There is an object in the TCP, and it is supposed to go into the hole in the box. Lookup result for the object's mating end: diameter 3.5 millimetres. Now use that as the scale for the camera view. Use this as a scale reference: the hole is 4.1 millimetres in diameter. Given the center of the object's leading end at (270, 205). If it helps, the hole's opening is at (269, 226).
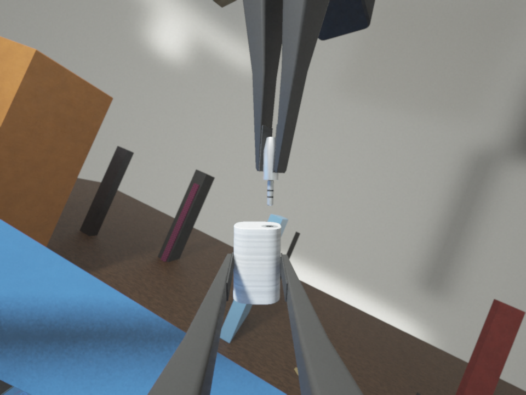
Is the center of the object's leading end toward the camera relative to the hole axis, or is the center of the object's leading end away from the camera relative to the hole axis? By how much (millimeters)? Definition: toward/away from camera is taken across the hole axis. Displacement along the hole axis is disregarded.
Can't tell exactly from this view: probably between 7 mm away and 19 mm away. A closer look or another angle would help.

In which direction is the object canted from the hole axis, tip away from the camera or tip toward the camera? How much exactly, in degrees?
0°

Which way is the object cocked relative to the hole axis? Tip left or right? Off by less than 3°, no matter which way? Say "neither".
neither

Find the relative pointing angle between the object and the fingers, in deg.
4

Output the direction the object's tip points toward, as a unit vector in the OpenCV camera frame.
[-0.02, 1.00, 0.05]

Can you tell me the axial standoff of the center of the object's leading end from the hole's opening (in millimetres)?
9

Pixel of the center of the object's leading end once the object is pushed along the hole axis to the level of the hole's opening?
(269, 222)
